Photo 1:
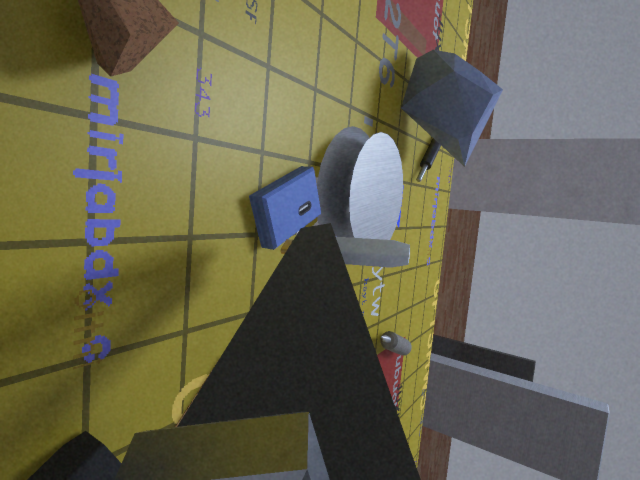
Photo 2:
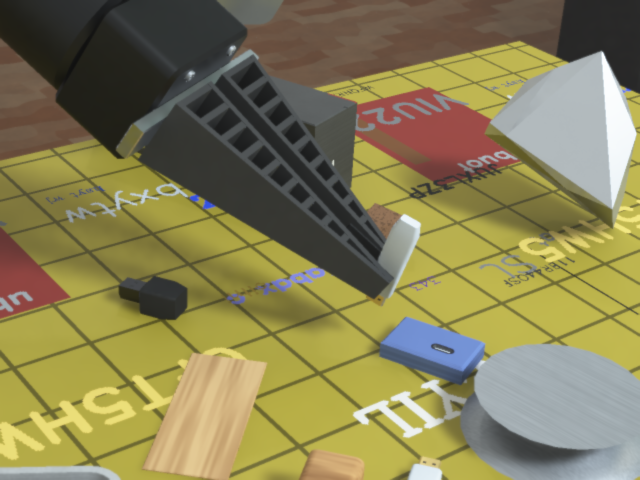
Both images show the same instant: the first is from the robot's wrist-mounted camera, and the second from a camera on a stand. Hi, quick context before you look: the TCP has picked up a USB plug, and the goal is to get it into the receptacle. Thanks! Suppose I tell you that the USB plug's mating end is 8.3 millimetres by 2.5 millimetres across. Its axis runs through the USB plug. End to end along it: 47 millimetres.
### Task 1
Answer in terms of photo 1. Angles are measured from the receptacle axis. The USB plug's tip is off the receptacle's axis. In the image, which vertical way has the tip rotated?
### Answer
Down

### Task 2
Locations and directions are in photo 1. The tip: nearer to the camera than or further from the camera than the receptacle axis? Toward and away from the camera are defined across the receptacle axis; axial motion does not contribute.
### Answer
Nearer

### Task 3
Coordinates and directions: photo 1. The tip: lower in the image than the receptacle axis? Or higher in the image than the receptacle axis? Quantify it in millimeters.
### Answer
Lower, 17 mm

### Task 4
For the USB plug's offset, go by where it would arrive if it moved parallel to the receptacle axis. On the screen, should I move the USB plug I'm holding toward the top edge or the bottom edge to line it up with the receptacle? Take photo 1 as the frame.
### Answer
top

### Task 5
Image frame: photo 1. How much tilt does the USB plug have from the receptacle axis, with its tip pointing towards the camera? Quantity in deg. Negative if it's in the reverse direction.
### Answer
18.1
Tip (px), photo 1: [283, 246]
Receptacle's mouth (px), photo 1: [304, 208]
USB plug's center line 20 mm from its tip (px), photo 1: [334, 249]
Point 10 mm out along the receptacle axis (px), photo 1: [323, 210]
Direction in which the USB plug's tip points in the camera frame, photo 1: [-0.97, -0.06, 0.25]
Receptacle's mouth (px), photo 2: [442, 348]
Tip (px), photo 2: [374, 301]
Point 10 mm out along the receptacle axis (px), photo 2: [445, 328]
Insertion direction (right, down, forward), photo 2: [-0.05, 0.87, 0.49]
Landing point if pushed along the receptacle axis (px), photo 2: [372, 325]
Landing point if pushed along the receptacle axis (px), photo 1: [259, 242]

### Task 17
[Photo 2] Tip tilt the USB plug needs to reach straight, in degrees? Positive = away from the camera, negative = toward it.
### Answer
-11.7°

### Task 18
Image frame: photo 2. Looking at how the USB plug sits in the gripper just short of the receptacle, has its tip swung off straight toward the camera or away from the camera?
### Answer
Its tip has swung 11.7° away from the camera.
